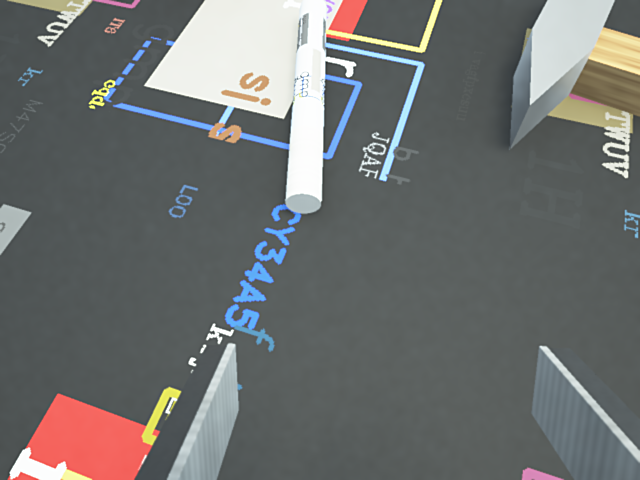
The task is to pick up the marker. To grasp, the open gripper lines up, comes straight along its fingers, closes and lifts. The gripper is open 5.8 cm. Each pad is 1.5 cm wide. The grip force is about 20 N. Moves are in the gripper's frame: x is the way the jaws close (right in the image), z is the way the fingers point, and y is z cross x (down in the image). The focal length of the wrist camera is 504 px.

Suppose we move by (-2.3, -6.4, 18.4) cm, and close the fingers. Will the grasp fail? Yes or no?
No
